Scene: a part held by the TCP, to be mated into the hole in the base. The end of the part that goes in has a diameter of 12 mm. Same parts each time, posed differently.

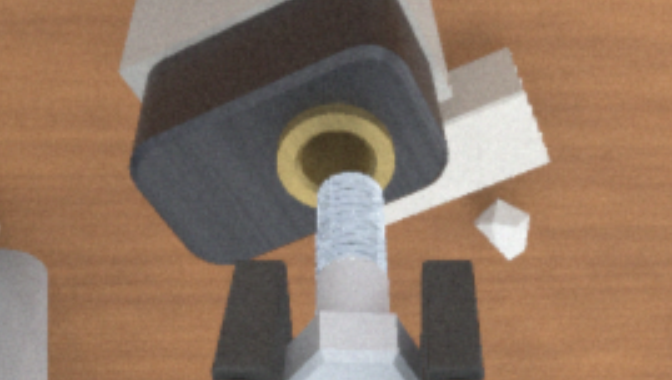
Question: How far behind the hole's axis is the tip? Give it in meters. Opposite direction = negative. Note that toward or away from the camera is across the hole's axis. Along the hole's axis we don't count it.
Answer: 0.0064
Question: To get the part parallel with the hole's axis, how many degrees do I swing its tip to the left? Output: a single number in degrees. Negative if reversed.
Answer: 2
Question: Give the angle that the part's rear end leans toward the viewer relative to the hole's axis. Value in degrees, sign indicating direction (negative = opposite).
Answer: -2
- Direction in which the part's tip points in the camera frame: [-0.05, -0.72, 0.70]

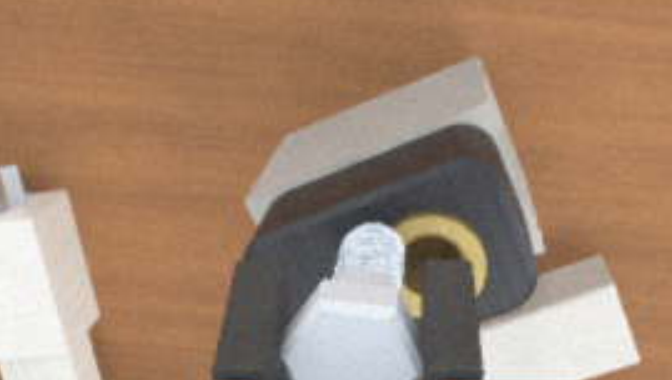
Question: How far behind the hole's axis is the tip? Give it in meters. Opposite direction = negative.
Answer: -0.0020
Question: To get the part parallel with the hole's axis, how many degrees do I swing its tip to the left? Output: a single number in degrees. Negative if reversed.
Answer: 0
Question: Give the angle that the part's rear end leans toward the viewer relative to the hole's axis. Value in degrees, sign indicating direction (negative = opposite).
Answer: 0
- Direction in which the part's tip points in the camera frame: [0.05, -0.39, 0.92]

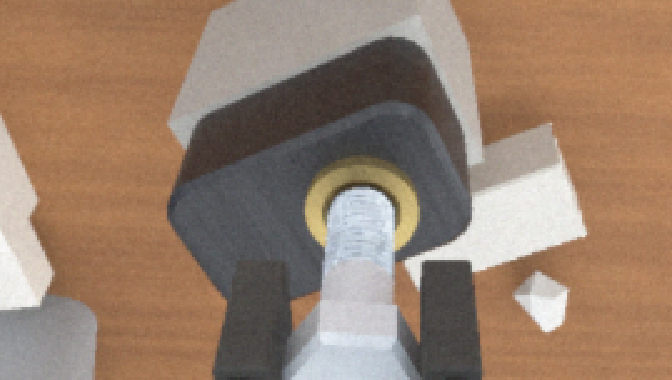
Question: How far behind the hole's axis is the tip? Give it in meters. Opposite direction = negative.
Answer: 0.0000
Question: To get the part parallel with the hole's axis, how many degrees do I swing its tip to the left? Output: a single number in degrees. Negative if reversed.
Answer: 0
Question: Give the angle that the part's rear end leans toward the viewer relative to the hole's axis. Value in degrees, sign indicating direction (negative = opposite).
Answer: 0
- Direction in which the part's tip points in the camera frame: [0.00, -0.62, 0.79]

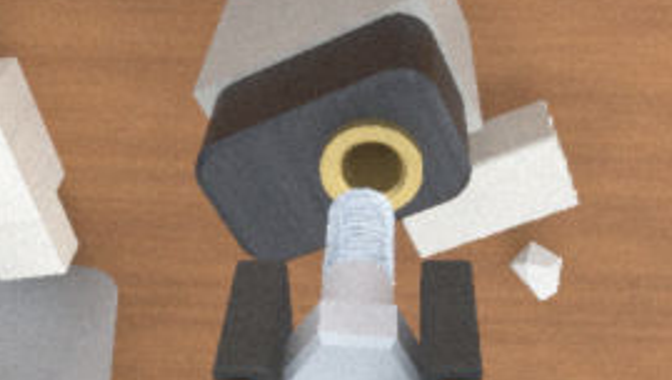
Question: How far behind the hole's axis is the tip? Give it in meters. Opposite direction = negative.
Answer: -0.0033
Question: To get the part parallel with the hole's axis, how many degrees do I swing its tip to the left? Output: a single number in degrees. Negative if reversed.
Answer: 0
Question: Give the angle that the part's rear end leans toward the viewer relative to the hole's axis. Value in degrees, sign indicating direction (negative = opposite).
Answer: 0
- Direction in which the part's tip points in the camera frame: [0.00, -0.62, 0.79]

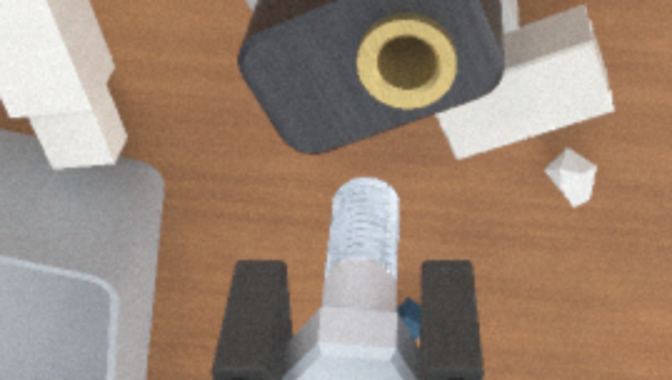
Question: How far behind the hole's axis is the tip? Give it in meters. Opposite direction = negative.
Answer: 0.0048
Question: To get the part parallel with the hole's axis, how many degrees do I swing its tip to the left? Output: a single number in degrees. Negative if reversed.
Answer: -2
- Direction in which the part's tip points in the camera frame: [0.02, -0.68, 0.73]

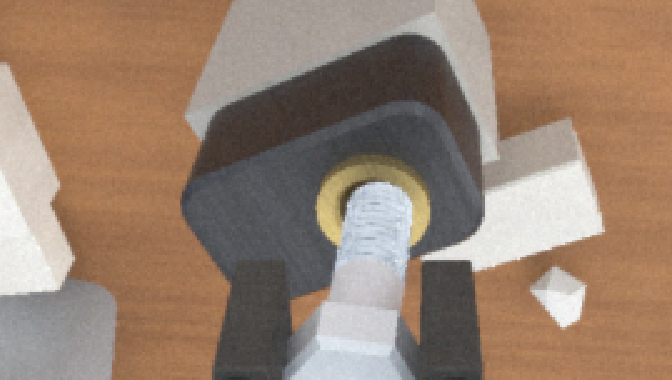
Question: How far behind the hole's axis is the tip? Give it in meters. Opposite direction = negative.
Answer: -0.0013
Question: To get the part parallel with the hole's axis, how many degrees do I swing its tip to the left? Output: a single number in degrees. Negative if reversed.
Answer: 3
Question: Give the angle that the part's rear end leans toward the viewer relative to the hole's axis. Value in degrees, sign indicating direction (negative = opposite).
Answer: -2
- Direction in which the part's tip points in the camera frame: [0.09, -0.65, 0.76]

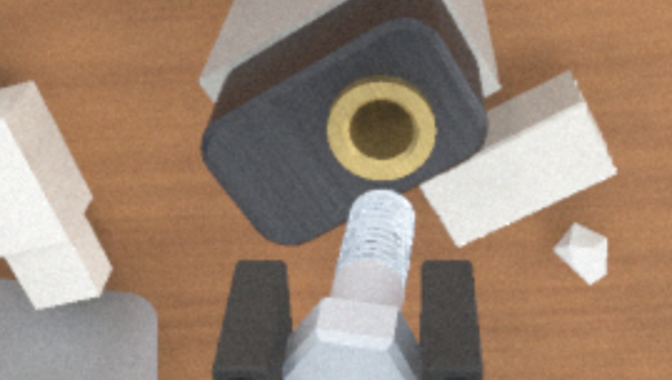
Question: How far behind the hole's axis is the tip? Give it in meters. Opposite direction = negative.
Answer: 0.0083
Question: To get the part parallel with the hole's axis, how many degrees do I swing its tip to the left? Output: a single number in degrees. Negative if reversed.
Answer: 5
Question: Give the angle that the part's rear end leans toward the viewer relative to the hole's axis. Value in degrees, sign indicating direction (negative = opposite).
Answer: -3
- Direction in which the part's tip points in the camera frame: [0.10, -0.61, 0.79]

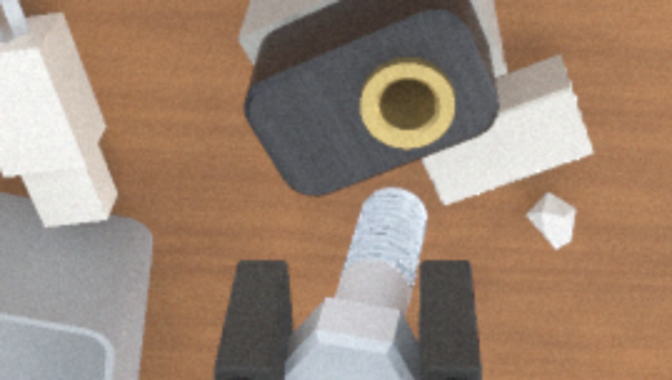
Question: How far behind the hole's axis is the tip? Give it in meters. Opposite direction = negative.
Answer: -0.0018
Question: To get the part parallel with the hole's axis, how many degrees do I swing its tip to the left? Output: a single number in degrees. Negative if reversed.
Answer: 8
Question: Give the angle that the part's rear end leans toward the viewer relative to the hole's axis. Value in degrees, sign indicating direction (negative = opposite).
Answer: 0
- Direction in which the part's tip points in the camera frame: [0.15, -0.62, 0.77]
